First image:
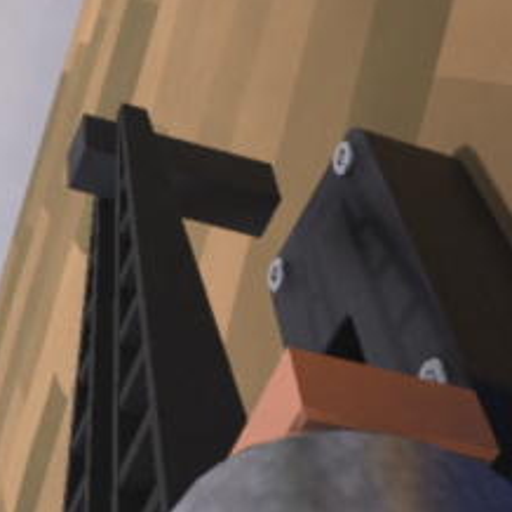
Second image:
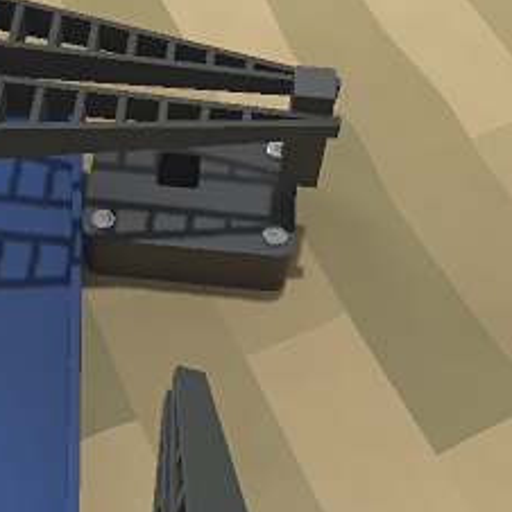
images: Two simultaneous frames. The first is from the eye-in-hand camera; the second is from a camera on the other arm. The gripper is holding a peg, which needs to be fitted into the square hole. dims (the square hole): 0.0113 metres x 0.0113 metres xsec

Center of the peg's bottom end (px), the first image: (266, 200)
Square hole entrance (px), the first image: (341, 365)
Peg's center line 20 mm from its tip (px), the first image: (165, 173)
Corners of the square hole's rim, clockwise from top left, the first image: (348, 311), (368, 371), (334, 421), (317, 360)
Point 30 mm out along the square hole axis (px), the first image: (162, 316)
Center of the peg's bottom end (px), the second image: (298, 171)
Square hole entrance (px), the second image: (178, 169)
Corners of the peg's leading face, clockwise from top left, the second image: (280, 155), (317, 158), (316, 188), (279, 185)
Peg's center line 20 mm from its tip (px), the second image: (307, 125)
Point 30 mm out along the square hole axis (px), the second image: (182, 102)
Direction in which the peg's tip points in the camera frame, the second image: [0.02, 0.62, 0.79]
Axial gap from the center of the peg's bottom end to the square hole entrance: 7.5 mm
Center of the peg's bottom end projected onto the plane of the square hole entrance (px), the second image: (295, 187)
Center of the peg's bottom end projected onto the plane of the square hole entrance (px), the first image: (303, 211)
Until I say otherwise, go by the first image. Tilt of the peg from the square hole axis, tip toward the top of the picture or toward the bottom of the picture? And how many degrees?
Up, 1°
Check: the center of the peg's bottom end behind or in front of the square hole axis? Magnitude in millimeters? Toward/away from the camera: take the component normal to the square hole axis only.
Behind, 23.2 mm
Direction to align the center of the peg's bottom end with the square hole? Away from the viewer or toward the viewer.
Toward
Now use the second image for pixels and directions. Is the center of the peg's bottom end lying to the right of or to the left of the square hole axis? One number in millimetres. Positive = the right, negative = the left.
32.2
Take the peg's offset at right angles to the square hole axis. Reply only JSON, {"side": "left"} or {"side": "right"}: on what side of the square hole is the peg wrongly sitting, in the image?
{"side": "right"}
